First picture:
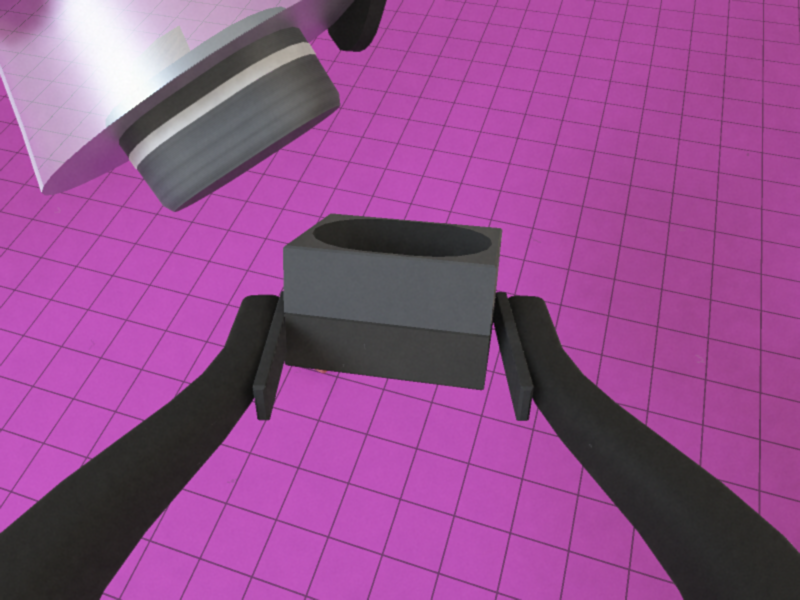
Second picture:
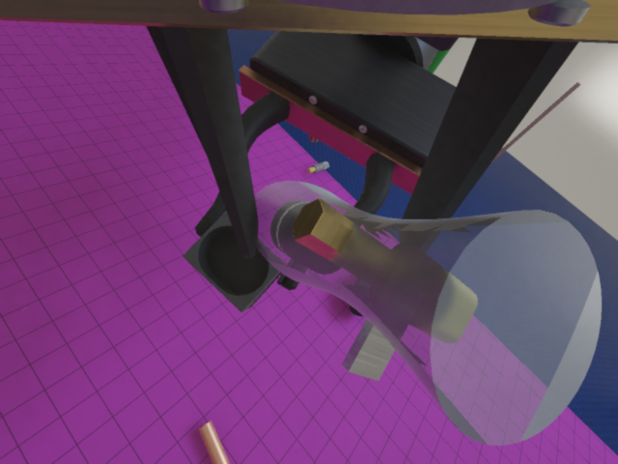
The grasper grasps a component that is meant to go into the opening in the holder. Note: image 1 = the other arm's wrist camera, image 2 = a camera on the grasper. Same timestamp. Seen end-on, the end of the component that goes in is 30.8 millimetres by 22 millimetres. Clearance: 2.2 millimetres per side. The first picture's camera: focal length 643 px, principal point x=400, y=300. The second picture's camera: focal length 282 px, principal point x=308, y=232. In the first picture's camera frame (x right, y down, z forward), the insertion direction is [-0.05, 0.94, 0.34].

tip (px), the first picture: x=258, y=159
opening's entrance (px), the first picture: x=402, y=235
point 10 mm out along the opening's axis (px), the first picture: x=404, y=184
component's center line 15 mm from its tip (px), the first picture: x=197, y=68
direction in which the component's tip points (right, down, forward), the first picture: [0.53, 0.82, 0.23]
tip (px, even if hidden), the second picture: x=303, y=232
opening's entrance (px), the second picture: x=233, y=260
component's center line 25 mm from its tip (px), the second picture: x=336, y=248
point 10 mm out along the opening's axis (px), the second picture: x=227, y=258
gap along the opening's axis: 17.1 mm
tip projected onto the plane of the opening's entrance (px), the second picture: x=303, y=238
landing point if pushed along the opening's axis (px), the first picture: x=261, y=269
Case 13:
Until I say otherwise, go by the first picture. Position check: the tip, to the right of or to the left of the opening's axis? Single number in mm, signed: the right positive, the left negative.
-24.4
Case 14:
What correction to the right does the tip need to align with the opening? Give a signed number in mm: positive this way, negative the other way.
+24.4
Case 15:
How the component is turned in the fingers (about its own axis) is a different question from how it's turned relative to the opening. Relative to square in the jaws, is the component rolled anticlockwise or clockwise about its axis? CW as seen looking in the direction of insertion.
clockwise
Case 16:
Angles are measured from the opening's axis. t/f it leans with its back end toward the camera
false
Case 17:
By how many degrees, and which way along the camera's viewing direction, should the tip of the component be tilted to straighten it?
7.4° away from the camera
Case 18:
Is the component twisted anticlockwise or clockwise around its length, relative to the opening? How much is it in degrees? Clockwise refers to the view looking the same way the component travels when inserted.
13.5° anticlockwise
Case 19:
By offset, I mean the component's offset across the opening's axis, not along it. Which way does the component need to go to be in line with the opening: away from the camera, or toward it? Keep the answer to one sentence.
It needs to go away from the camera.
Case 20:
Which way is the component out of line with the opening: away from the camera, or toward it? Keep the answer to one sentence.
It is out of line toward the camera.
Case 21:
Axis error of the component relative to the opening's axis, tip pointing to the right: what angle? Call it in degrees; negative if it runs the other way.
+33.9
